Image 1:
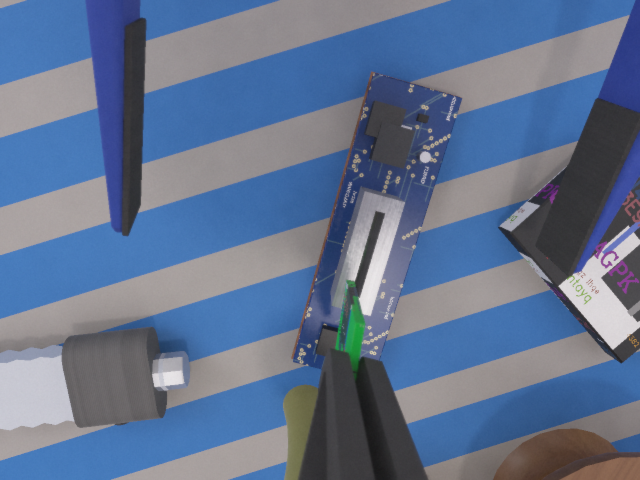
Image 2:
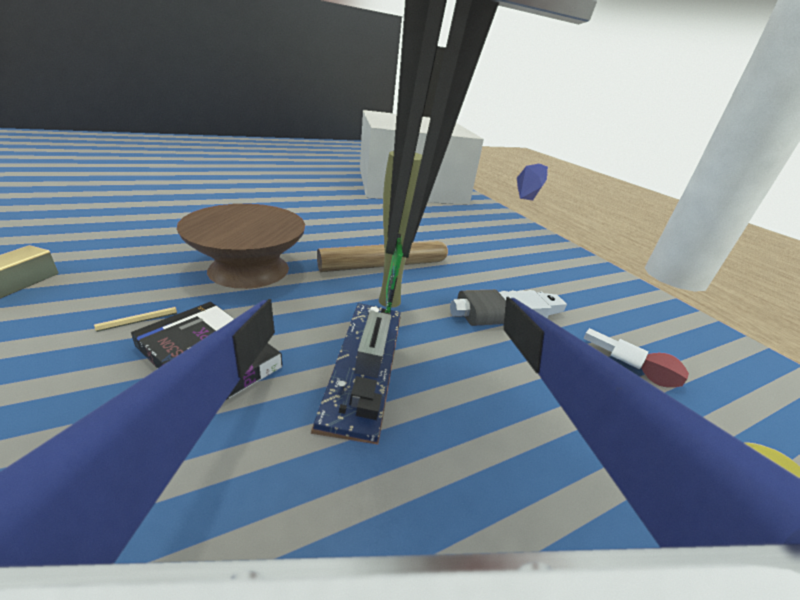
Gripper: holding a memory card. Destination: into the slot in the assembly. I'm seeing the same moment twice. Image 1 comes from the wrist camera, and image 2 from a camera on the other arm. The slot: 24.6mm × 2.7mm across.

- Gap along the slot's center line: 7.8 mm
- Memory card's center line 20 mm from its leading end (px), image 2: (394, 265)
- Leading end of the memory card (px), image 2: (387, 299)
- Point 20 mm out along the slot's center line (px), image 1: (375, 274)
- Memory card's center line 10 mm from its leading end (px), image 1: (345, 337)
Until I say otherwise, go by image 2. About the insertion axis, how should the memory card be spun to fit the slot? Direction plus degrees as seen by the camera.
CW 7.0°
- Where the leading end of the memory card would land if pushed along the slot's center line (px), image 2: (385, 312)
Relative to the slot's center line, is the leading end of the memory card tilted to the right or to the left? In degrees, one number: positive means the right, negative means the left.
0.0
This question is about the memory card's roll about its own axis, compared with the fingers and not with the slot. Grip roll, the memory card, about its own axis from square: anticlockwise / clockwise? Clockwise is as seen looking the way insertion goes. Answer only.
Anticlockwise
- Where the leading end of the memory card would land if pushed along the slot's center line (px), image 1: (341, 313)
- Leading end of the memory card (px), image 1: (343, 323)
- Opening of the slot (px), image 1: (367, 255)
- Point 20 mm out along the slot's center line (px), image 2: (382, 297)
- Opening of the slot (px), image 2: (375, 331)
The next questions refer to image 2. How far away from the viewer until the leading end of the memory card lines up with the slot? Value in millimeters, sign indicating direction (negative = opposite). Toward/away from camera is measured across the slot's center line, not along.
-17.9
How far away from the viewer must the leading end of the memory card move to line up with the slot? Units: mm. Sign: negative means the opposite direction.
-17.9
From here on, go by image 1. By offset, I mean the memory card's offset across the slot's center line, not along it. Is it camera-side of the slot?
No.
